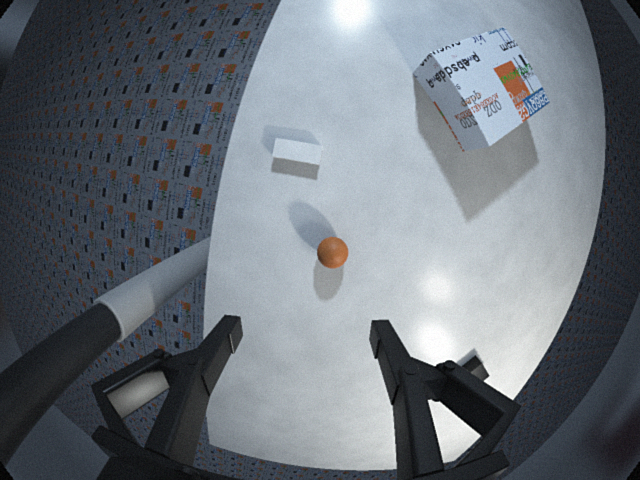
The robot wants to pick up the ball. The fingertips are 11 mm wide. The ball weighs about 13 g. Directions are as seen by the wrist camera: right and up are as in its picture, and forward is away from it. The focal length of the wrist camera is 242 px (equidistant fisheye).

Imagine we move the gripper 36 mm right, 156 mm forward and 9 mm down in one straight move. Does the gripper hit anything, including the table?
No.
